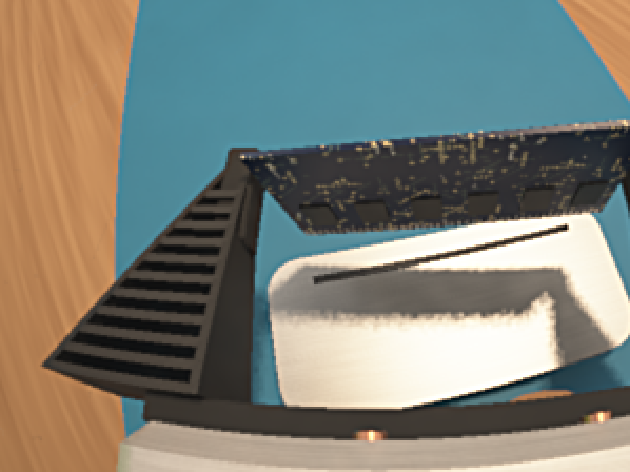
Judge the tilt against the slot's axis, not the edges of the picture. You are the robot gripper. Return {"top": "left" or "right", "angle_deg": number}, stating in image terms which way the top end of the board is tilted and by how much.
{"top": "left", "angle_deg": 5}

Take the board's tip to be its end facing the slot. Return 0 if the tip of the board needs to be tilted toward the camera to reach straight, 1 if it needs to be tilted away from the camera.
0

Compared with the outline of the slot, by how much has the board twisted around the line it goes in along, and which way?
Clockwise, 11°.

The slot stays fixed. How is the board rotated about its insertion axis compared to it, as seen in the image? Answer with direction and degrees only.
clockwise 11 degrees
